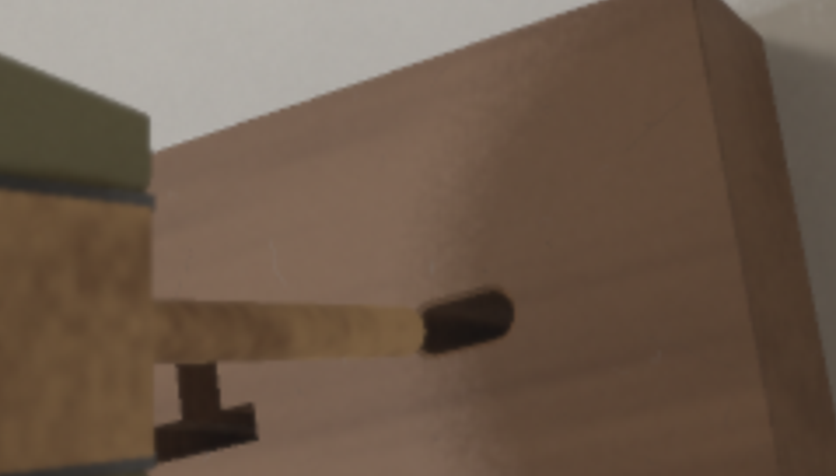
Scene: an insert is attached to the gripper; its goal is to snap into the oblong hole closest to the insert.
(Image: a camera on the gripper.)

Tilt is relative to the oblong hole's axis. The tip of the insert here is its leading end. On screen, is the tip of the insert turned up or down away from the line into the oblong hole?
up

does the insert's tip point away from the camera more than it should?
yes

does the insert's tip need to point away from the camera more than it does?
no

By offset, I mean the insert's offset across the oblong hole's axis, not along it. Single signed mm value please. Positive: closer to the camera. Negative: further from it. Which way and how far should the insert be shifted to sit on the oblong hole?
-4.8

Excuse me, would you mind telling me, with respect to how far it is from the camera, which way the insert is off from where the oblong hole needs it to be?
Too near the camera

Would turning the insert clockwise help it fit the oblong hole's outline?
No.

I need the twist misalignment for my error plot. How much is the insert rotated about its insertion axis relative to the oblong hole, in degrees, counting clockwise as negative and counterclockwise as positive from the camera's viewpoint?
-13°

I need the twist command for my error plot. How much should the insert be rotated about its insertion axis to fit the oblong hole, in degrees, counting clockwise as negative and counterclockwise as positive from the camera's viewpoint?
13°

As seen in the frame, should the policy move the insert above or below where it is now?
Above

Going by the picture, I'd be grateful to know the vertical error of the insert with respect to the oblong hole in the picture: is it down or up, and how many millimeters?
Down, 2.9 mm
